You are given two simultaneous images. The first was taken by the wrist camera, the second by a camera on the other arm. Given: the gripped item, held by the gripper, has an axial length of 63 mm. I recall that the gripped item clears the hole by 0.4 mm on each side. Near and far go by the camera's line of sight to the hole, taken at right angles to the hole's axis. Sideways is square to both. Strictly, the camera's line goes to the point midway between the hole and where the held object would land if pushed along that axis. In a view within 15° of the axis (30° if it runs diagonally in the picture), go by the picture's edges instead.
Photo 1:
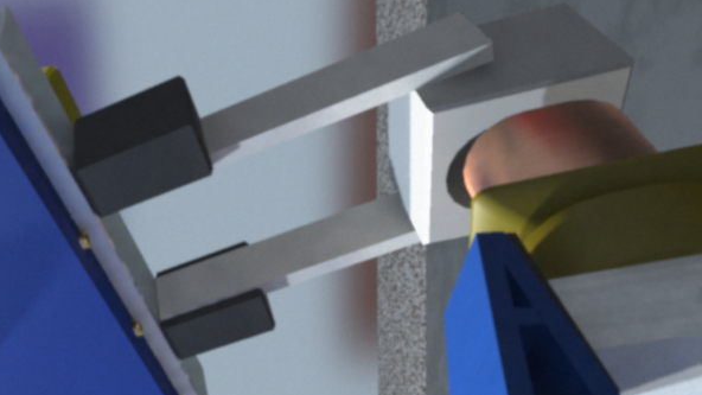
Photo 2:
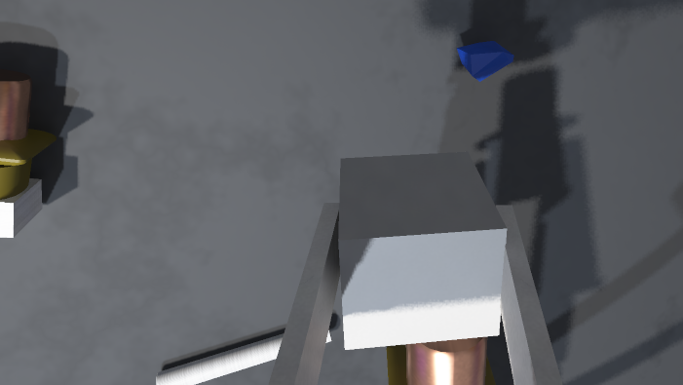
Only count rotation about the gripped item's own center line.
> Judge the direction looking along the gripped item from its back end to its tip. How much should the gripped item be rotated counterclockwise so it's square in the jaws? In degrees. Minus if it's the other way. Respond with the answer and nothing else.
-15
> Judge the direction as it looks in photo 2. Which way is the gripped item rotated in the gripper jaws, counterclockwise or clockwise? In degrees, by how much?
15° clockwise
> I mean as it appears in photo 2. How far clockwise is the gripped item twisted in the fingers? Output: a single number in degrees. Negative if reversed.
+15
